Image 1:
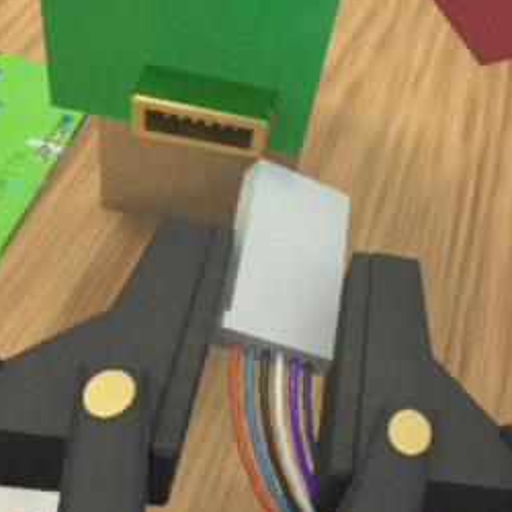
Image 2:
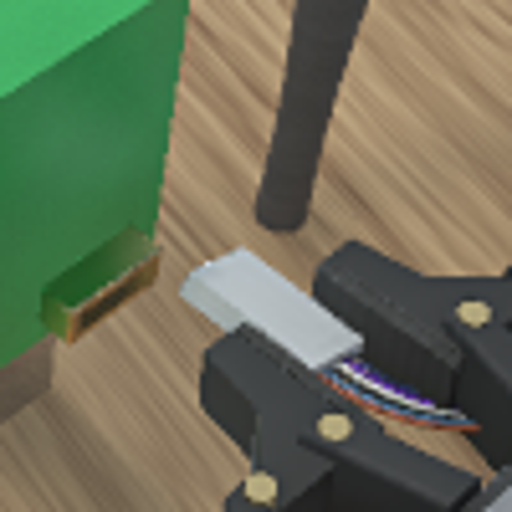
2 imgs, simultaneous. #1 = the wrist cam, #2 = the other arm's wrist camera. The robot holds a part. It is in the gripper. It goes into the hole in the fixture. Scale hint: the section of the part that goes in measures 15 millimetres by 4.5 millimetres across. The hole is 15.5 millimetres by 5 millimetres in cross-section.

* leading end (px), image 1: (298, 183)
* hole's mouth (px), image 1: (198, 129)
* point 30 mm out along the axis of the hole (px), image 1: (131, 326)
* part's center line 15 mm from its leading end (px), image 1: (284, 277)
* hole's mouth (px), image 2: (115, 298)
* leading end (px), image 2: (211, 269)
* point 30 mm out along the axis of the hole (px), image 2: (257, 421)
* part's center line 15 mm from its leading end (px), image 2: (283, 326)
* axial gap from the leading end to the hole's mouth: 5.3 mm
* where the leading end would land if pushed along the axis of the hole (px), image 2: (187, 249)
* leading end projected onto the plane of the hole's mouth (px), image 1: (304, 154)

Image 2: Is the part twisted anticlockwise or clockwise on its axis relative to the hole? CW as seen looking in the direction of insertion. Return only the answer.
clockwise

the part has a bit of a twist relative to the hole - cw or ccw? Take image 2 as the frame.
cw

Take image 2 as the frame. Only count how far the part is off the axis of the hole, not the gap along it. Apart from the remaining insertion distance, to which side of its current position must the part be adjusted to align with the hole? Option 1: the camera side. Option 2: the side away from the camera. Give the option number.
1

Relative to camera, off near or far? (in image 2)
Far

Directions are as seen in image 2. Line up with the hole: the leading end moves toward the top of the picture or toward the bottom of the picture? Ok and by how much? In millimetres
12.9 mm down

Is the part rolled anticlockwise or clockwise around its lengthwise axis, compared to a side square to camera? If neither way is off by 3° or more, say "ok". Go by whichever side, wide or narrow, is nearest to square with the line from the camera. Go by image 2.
anticlockwise

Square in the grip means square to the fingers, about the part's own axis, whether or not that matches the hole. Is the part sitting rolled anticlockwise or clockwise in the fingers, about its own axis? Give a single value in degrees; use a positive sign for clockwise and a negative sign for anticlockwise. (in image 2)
+23

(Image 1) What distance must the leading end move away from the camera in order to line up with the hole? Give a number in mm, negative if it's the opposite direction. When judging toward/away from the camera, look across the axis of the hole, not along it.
-0.3
